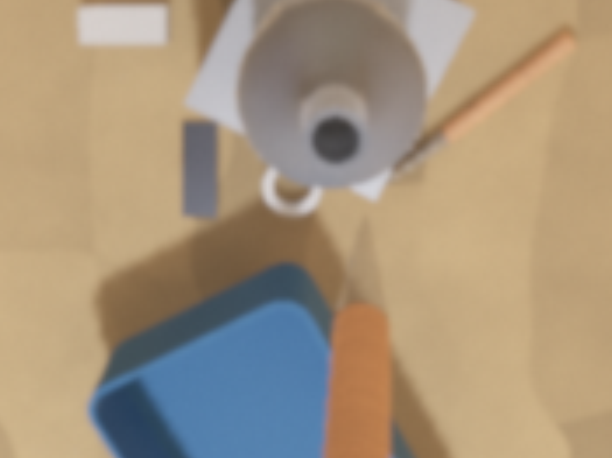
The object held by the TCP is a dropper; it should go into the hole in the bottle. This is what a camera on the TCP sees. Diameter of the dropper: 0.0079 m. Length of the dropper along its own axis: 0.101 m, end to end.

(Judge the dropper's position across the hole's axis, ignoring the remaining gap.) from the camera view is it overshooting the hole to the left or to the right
to the right
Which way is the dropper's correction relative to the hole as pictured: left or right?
Left
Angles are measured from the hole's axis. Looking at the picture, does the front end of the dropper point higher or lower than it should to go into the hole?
higher
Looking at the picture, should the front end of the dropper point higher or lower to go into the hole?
lower
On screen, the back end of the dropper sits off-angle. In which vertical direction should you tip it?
Up
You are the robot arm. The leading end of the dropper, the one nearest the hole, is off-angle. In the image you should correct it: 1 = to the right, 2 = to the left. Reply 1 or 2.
2
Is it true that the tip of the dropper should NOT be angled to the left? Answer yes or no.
no
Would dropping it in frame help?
No
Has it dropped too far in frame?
Yes
